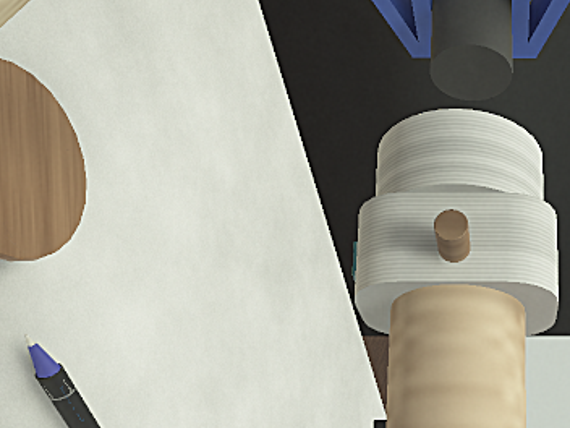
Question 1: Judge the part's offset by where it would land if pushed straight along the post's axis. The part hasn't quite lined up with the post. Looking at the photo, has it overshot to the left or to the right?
It has overshot to the left.
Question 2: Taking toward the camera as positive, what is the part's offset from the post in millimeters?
1.6 mm
